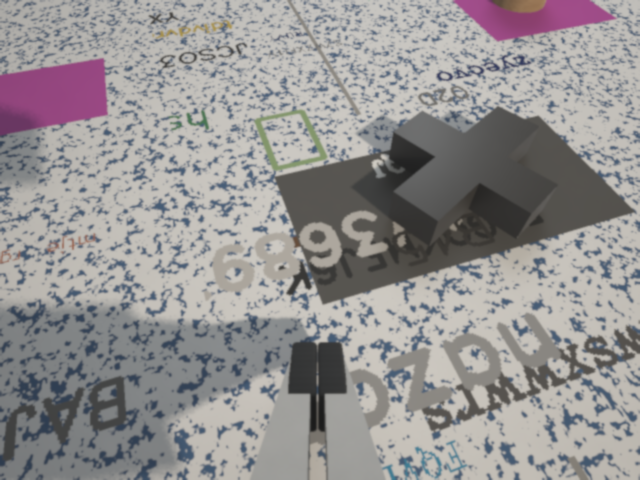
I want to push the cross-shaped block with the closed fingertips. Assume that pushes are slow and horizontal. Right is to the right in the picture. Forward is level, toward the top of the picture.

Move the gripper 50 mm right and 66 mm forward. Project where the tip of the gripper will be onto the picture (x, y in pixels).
(442, 200)

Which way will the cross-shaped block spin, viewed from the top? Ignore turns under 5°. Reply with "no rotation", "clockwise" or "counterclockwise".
no rotation
